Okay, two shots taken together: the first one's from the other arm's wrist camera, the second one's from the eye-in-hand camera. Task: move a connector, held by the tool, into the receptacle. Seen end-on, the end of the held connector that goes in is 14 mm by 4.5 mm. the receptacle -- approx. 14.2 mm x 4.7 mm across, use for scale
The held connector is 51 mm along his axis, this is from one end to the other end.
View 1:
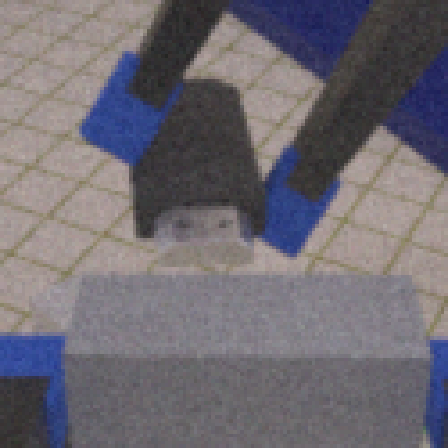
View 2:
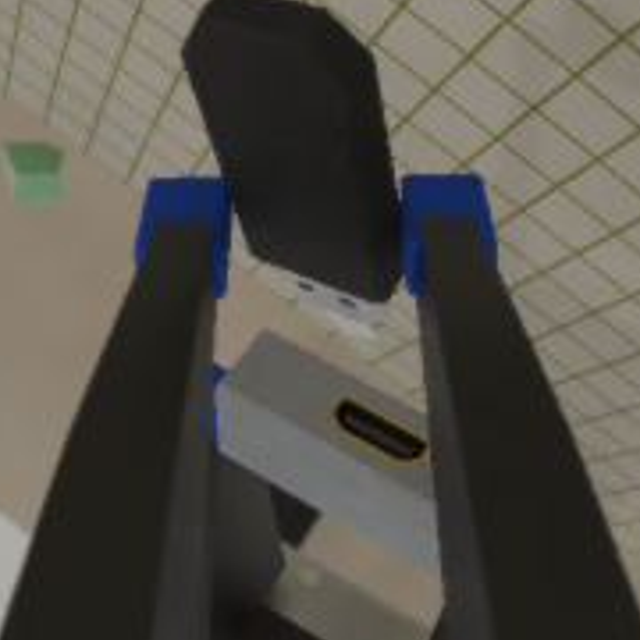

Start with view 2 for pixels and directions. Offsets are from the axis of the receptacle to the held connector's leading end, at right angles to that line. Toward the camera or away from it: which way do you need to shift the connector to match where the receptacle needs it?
Toward
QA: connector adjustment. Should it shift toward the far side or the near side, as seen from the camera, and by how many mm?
Near side, 7 mm
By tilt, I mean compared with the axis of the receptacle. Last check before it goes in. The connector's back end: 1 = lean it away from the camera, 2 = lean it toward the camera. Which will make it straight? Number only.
1
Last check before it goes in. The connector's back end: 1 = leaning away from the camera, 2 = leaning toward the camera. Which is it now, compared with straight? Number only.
2
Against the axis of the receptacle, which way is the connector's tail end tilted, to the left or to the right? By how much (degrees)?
10.6 degrees left
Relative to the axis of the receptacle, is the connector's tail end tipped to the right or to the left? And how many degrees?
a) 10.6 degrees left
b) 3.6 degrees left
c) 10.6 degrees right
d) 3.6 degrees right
a
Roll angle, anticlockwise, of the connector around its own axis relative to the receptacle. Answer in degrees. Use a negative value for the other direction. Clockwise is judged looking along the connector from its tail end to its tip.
+2.4
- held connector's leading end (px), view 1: [207, 254]
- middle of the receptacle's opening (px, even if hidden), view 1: [276, 313]
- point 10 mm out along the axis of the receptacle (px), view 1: [274, 275]
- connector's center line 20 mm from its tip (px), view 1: [194, 180]
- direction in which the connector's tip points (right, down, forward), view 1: [0.13, 0.68, -0.72]
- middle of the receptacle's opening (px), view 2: [378, 432]
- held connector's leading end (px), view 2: [339, 299]
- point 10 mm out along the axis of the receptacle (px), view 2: [383, 395]
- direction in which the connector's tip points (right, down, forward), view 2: [0.13, 0.56, 0.81]
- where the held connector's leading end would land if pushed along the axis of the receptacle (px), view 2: [332, 387]
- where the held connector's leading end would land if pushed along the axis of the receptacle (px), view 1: [202, 332]
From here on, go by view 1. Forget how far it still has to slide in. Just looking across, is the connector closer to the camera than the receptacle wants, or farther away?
farther away
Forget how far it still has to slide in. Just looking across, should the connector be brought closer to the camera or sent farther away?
closer
